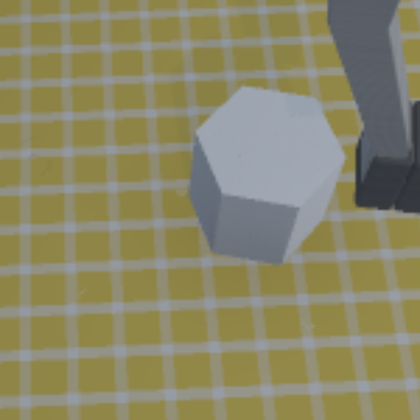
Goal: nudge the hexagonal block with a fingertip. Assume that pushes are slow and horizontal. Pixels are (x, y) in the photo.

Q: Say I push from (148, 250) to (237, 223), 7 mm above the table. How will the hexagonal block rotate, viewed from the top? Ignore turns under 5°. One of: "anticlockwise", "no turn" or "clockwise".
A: anticlockwise

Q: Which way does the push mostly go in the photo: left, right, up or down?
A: right
